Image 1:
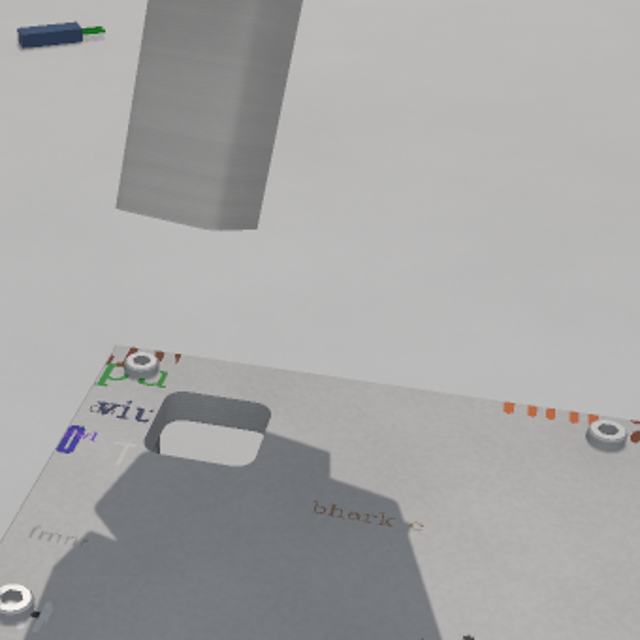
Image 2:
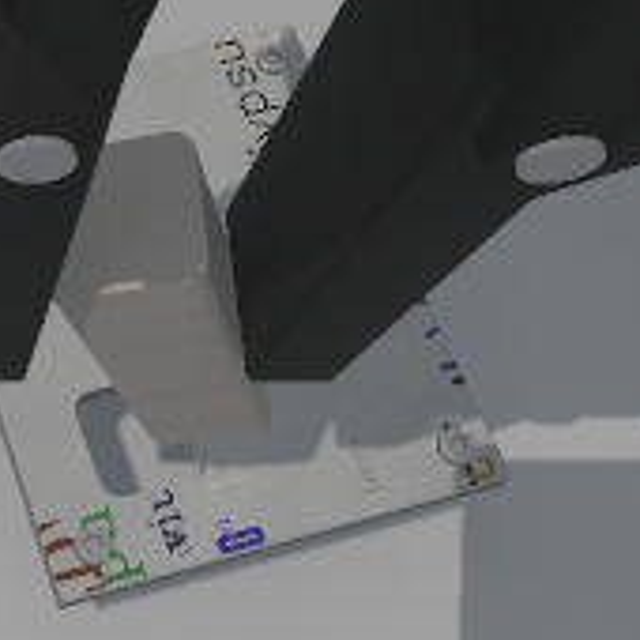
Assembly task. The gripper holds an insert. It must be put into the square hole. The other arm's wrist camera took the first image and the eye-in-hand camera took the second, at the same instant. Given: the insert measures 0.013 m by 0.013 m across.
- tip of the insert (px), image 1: (187, 218)
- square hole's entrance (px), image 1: (208, 427)
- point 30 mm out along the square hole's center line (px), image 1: (216, 203)
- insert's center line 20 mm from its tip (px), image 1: (221, 25)
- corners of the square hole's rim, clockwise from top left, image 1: (169, 388), (275, 405), (251, 469), (138, 450)
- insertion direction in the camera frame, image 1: [0.02, 0.75, 0.66]
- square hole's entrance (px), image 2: (140, 434)
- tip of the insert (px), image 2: (203, 382)
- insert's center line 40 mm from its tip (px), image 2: (131, 240)
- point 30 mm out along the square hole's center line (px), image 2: (195, 349)
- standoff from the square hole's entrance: 28 mm
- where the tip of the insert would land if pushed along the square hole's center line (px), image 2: (151, 457)
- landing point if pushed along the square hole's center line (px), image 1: (183, 424)
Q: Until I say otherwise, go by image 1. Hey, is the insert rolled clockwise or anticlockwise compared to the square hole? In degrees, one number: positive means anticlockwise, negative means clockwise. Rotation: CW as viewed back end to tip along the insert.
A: -15
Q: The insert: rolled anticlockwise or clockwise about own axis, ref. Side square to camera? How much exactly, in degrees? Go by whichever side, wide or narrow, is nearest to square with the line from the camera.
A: clockwise, 27°
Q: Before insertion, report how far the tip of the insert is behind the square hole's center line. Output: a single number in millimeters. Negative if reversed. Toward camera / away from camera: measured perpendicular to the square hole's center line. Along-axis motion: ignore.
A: 1
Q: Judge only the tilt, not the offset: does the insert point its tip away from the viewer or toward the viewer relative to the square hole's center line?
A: toward
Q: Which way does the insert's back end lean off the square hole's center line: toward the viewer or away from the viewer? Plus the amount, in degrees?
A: away, 20°
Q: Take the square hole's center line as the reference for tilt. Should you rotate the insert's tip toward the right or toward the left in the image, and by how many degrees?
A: Toward the right, 9°
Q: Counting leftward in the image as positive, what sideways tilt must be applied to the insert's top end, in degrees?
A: 9°
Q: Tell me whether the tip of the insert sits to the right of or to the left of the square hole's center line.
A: left
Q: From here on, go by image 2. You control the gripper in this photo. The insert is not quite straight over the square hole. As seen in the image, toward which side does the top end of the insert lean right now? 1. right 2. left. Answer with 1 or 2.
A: 2
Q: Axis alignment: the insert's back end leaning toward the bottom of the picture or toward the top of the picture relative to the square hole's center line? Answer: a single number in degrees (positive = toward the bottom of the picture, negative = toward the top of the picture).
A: 1
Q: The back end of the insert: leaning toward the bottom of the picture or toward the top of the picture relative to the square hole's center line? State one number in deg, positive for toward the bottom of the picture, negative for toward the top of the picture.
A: 1
